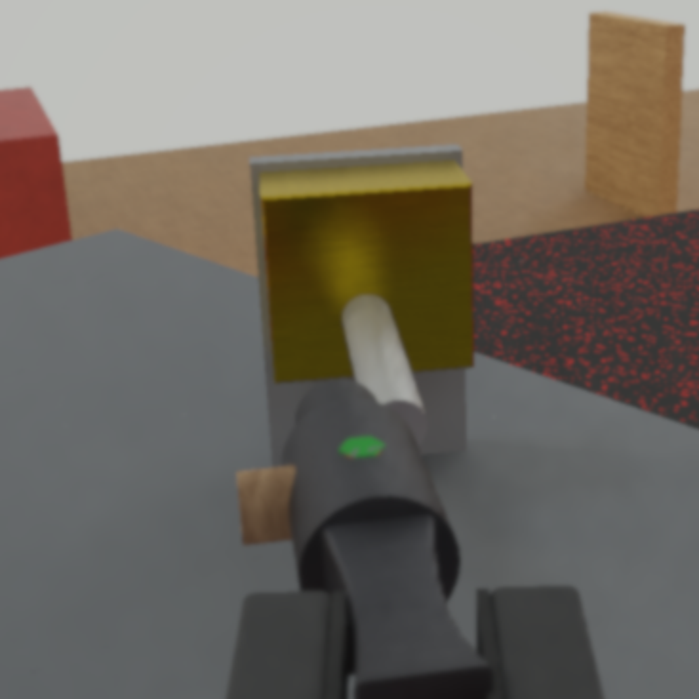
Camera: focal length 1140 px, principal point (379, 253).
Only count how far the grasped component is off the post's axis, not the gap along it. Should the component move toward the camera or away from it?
away
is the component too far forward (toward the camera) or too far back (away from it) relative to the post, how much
too far forward, 8.2 mm
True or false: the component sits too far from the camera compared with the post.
False
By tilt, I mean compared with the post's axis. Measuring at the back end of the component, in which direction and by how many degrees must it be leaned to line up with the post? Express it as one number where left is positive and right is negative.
+2.5°
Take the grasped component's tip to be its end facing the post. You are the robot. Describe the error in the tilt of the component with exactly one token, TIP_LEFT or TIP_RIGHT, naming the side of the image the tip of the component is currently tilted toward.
TIP_LEFT
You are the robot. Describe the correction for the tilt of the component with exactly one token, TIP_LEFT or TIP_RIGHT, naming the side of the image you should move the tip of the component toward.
TIP_RIGHT
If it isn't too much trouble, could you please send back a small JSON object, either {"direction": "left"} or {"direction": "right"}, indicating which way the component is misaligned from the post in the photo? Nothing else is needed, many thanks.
{"direction": "left"}
